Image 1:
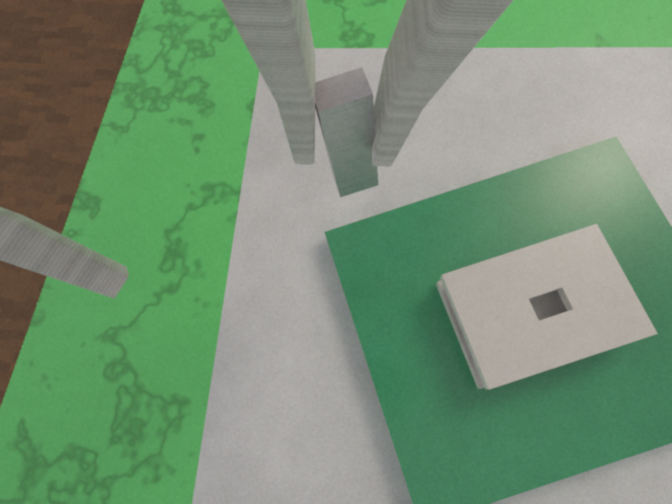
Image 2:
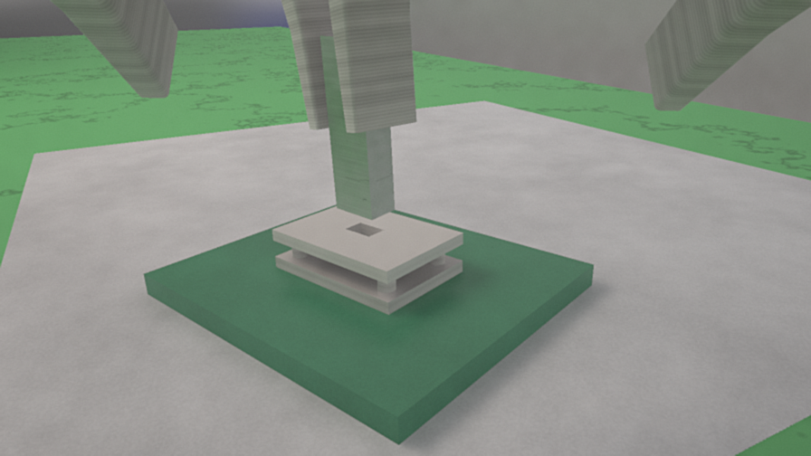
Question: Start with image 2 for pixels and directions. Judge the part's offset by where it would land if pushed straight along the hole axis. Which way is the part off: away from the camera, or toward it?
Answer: toward

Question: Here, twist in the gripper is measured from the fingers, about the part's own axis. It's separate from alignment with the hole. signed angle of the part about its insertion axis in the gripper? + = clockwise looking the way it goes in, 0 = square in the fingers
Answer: -16.1°

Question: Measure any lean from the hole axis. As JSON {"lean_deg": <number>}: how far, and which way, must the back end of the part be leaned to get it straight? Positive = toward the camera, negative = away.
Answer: {"lean_deg": -3.0}
